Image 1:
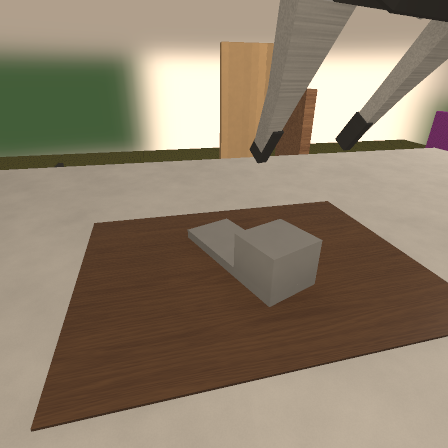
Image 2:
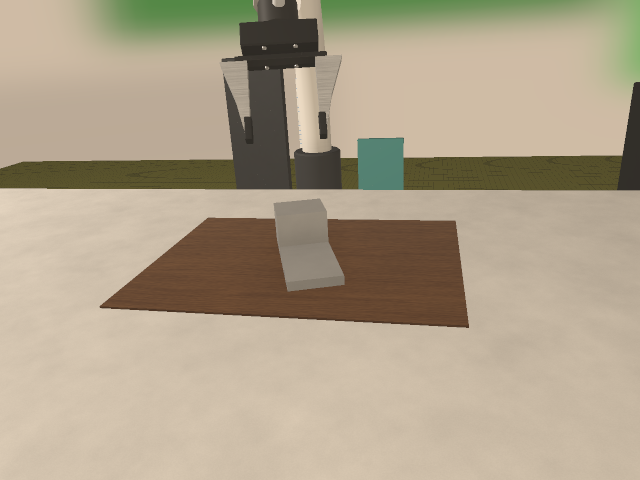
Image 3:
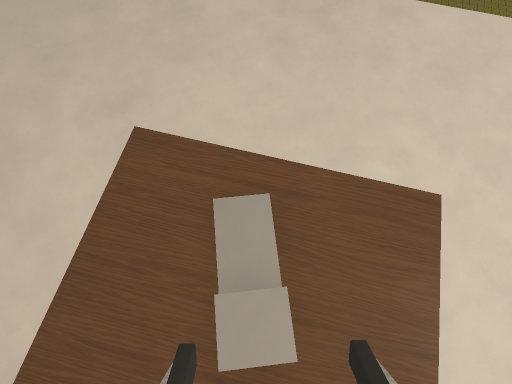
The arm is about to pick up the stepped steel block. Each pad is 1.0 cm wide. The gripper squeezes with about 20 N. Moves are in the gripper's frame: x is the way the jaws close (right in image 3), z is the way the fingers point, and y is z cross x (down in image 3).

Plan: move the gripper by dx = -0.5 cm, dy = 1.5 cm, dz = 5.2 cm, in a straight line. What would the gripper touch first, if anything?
Nothing

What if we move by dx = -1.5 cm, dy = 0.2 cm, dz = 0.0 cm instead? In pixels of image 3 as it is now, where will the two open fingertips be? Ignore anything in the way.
(164, 358) and (317, 354)

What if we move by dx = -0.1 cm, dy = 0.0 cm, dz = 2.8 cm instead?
(202, 317) and (331, 315)

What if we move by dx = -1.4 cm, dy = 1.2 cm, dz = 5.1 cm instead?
(189, 311) and (301, 308)
